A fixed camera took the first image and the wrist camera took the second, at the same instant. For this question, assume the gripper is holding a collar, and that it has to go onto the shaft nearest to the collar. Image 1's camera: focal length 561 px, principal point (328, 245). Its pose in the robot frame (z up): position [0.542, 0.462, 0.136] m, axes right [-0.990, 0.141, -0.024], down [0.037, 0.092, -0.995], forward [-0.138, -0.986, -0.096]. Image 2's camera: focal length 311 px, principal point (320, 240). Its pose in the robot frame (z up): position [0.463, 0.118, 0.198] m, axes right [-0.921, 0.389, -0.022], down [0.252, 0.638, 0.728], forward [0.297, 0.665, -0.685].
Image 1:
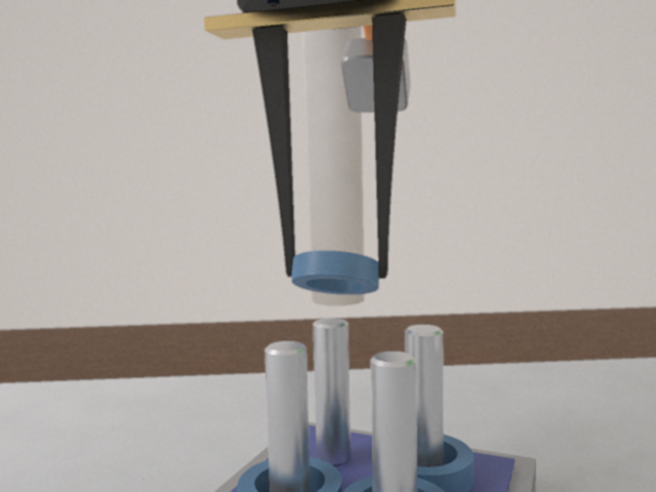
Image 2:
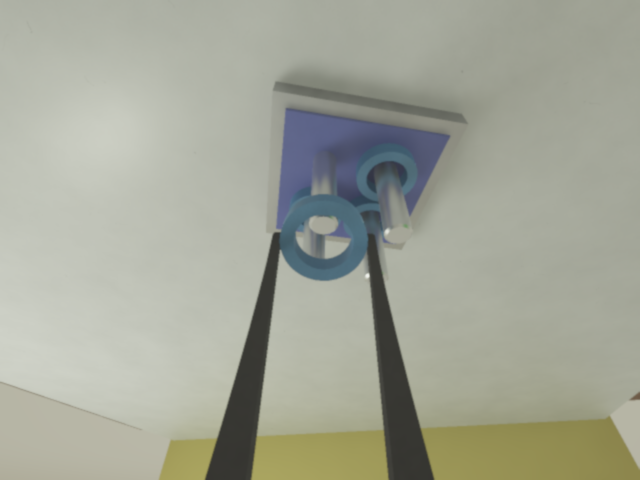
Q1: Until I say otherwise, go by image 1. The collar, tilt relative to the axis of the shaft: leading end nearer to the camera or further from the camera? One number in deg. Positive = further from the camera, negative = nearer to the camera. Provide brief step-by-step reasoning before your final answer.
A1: If it were straight, the collar would be seen about 80° from end-on
It's seen about 102° from end-on
Its rear end leans 102 - 80 = 22° further from the camera, so its leading end points nearer to the camera
Answer: -22
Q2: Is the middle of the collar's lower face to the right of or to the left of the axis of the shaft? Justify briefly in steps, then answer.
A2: Leading end at (334, 285), shaft at (330, 321)
Gap along the axis ≈ 14.2 mm
Pushed straight on, it lands at (335, 316)
Its miss has a component of 5.3 px to the right
Scale that way ≈ 2.25 px/mm
Offset = 5.3 / 2.25 = 2.4 mm
Answer: Right
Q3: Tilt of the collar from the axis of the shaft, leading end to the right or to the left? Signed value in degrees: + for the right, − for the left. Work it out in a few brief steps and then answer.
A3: Leading end at (334, 285)
10 mm back along its center line: (336, 264)
If it were straight, that would be at (334, 263)
The difference has a component of 2.3 px to the right
At about 2.22 px/mm, that's 2.3 / 2.22 = 1.0 mm
Its rear end leans asin(1.0 / 10) = 6° that way, so its leading end points to the left
Answer: -6
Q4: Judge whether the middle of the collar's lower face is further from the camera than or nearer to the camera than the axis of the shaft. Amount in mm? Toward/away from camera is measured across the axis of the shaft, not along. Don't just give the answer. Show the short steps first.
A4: Image 1: leading end at (334, 285), shaft at (330, 321)
Image 2: leading end at (323, 233), shaft at (323, 225)
Let g be the gap along the axis, d the offset away from image 1's camera, and s the offset to the right in image 1
s ≈ 2.3 mm
In image 1 it looks 15.7 mm out along the axis: 0.97 g + 0.23 d = 15.7
In image 2 it looks 3.8 mm out along the axis: 0.7 g - 0.69 d - 0.18 s = 3.8
Solving: g = 14.2 mm, d = 8.3 mm
Answer: Further, 8.3 mm
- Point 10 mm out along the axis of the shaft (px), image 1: (329, 298)
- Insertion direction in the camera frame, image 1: [0.02, 1.00, 0.10]
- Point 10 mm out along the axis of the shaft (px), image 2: (323, 239)
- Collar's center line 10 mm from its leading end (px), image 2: (323, 242)
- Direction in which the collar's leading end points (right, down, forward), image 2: [0.01, -0.41, 0.91]
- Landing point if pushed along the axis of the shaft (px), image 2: (324, 213)
